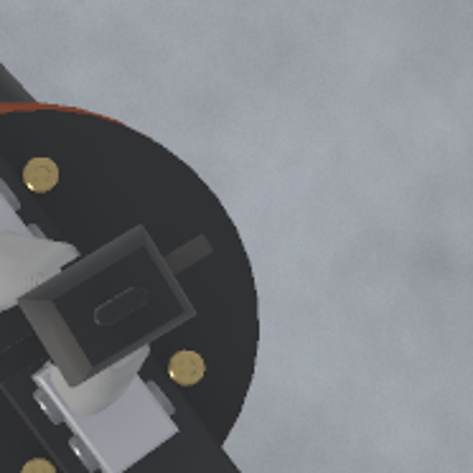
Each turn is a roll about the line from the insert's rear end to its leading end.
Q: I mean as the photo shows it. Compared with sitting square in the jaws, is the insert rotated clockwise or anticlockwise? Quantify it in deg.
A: 5° clockwise
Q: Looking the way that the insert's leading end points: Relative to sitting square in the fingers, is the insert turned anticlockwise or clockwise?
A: anticlockwise
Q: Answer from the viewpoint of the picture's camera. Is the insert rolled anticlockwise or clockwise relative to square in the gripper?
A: clockwise
